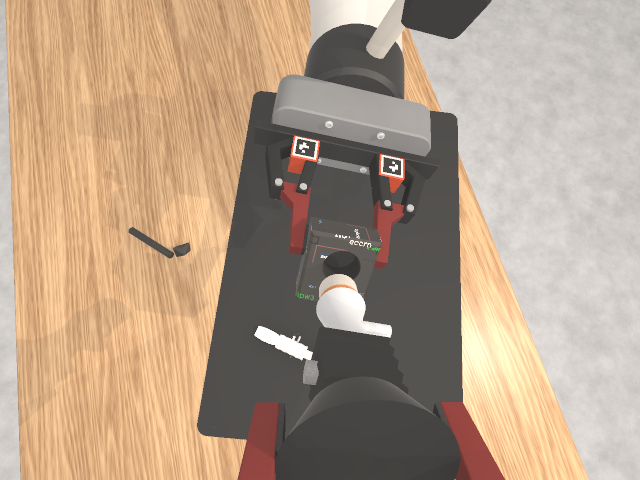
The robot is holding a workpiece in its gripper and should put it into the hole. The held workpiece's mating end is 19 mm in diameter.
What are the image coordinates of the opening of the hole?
[341, 267]
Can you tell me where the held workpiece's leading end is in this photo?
[337, 289]
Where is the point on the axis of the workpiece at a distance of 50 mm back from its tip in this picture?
[349, 358]
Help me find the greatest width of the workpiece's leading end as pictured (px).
36 px
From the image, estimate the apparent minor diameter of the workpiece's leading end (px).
31 px
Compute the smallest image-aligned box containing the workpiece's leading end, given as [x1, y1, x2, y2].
[319, 274, 355, 305]
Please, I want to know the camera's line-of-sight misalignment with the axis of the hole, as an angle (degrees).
33 deg
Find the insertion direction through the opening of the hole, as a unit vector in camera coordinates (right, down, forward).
[-0.02, -0.48, 0.87]
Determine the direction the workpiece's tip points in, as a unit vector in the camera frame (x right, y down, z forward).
[-0.03, -0.39, 0.92]
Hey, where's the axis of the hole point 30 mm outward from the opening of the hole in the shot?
[346, 300]
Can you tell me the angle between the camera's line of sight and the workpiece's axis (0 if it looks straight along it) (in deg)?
31 deg
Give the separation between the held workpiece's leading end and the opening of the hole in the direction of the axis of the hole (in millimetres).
24.3 mm
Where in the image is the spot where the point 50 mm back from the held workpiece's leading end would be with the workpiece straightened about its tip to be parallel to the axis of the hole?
[347, 368]
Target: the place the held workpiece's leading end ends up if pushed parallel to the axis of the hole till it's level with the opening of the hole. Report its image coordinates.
[334, 264]
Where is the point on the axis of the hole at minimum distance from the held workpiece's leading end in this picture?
[345, 293]
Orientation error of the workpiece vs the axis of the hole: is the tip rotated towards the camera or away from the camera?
Away
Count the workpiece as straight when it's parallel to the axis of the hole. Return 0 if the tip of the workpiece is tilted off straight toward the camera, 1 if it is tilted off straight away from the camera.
1
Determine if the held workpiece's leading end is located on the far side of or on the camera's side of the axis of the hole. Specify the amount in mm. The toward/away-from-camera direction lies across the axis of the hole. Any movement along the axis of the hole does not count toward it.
Camera's side, 3.0 mm
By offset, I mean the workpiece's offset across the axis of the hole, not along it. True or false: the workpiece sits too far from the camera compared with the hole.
False
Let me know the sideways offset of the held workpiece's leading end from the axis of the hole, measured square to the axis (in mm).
4.7 mm
